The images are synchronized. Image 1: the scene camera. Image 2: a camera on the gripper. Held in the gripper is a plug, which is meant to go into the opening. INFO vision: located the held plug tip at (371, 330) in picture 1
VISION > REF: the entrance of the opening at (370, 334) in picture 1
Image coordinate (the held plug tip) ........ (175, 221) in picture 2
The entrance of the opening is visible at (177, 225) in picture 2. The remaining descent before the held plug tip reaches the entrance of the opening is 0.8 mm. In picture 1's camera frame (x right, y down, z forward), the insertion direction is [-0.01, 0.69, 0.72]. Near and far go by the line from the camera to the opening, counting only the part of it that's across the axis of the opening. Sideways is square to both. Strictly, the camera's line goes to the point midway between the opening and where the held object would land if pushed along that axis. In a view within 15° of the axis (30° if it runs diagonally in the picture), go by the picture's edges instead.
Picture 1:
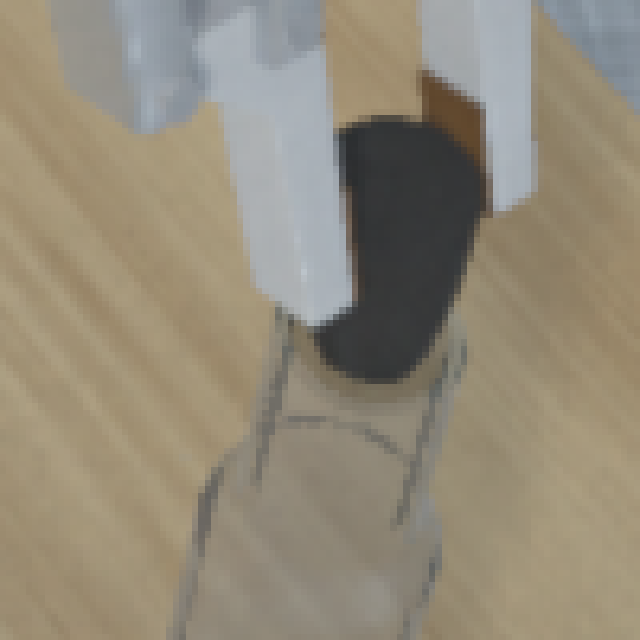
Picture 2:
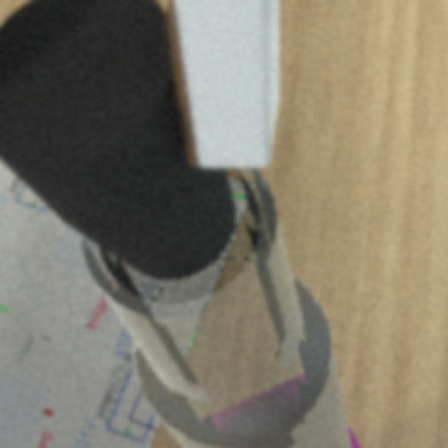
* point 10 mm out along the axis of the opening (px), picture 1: (385, 279)
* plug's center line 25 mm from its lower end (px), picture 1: (392, 208)
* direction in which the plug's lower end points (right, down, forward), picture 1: [0.06, 0.63, 0.78]
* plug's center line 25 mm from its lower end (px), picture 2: (85, 92)
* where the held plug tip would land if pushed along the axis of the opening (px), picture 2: (177, 225)
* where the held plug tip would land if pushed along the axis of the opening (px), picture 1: (370, 334)
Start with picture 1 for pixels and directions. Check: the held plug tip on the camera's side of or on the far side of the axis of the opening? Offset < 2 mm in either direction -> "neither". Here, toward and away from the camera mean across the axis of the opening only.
neither
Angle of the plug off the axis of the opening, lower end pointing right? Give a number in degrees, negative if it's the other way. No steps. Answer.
2
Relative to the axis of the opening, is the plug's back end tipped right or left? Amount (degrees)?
left, 2 degrees
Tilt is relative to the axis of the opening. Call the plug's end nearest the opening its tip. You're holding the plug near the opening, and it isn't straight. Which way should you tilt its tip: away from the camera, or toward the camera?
toward
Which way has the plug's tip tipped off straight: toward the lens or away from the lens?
Away from the lens, by 6°.
